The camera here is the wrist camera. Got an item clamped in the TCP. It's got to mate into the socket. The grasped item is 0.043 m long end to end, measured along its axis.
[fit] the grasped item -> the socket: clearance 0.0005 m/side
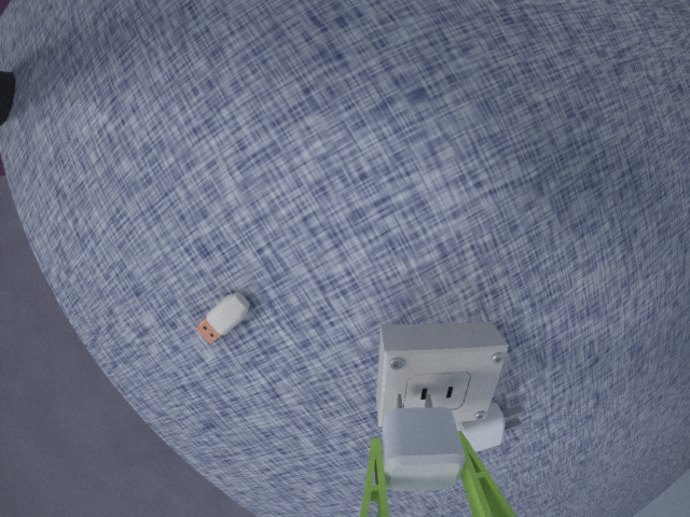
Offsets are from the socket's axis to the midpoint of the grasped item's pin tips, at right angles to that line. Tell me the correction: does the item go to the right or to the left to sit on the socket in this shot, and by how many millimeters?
To the right, 11.2 millimeters
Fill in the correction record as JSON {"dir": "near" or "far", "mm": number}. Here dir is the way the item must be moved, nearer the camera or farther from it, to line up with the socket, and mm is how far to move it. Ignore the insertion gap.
{"dir": "far", "mm": 7.8}
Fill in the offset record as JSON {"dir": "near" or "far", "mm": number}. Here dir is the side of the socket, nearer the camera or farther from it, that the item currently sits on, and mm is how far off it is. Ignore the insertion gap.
{"dir": "near", "mm": 7.8}
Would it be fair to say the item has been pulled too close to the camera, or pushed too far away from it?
pulled
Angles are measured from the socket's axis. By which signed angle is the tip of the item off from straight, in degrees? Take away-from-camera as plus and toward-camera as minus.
+2°
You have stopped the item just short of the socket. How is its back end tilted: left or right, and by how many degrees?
Left, 2°
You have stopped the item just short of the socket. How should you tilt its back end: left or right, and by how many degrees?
Right, 2°
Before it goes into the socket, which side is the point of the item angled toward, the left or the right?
It's angled toward the right.
